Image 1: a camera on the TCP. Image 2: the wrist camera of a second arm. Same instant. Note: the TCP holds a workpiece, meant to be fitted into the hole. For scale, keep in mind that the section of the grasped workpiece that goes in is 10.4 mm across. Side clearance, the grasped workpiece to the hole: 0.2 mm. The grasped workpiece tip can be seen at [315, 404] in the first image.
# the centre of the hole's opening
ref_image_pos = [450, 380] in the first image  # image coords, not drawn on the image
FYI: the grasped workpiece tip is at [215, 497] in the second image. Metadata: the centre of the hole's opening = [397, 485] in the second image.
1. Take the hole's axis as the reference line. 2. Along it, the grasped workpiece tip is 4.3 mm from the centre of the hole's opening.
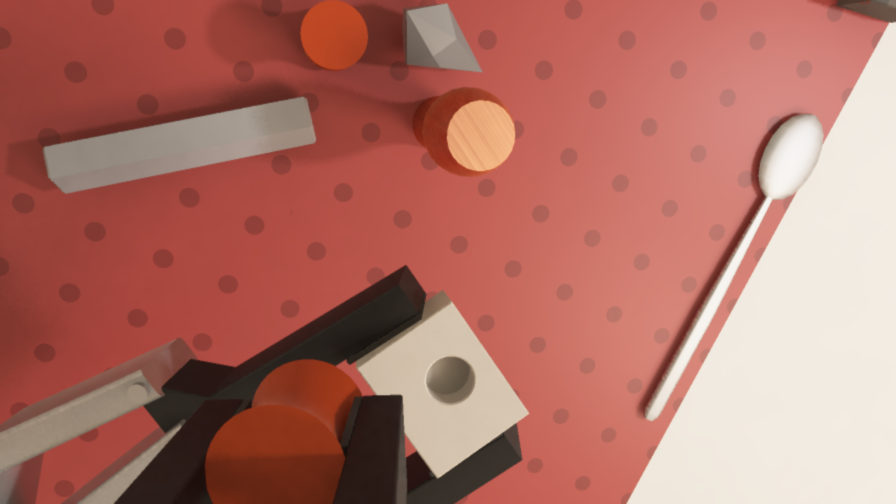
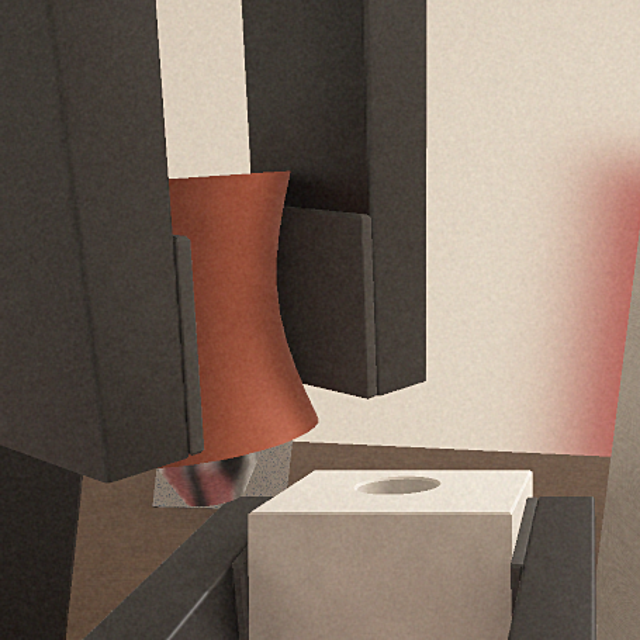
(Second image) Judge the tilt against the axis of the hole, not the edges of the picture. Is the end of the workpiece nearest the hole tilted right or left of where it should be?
right
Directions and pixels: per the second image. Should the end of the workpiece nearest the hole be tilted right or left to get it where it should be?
left
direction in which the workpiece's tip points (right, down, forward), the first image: [0.00, -0.12, 0.99]
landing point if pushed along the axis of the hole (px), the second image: [215, 536]
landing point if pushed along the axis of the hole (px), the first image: [316, 398]
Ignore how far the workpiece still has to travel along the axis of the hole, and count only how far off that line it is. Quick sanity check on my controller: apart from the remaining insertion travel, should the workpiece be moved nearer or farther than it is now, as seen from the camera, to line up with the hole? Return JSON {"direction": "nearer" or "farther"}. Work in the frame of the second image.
{"direction": "farther"}
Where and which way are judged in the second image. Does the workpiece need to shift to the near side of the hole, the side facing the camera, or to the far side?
far
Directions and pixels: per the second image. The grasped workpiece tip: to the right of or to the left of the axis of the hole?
left
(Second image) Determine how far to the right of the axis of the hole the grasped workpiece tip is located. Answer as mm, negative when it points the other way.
-21
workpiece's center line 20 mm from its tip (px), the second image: [191, 316]
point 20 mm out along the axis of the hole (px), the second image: [396, 336]
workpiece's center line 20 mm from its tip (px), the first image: [295, 440]
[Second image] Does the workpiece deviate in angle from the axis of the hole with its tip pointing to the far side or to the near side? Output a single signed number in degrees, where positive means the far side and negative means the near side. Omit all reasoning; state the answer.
5
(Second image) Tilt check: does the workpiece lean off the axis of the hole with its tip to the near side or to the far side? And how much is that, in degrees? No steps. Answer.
far side, 5°
